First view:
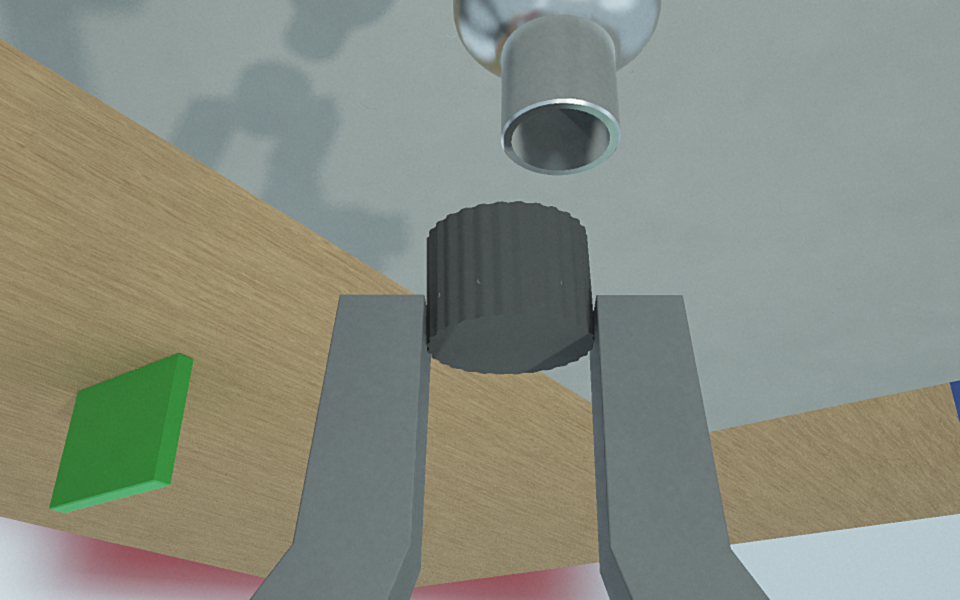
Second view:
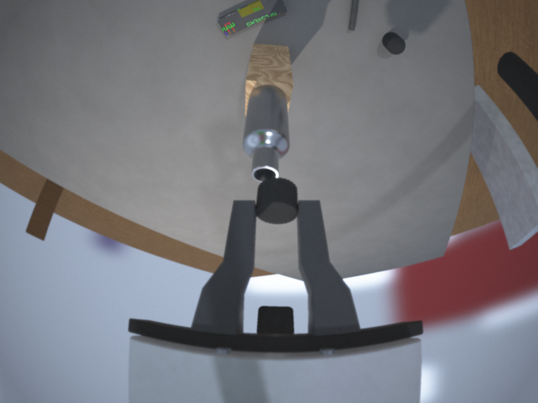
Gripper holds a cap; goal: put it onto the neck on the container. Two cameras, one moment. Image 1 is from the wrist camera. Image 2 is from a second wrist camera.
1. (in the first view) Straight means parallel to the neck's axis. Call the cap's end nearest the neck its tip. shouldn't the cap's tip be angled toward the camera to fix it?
no
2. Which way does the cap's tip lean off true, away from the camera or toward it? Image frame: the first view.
Toward
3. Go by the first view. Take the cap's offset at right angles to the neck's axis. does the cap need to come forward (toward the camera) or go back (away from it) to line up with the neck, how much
forward, 4 mm
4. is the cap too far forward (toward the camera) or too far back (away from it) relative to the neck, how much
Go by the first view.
too far back, 4 mm
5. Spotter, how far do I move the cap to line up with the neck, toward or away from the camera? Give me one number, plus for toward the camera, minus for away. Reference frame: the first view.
+4 mm
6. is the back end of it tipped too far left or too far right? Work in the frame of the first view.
right
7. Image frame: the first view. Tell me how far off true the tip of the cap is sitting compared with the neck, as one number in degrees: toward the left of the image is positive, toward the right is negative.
2°
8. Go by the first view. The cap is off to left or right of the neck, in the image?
Left
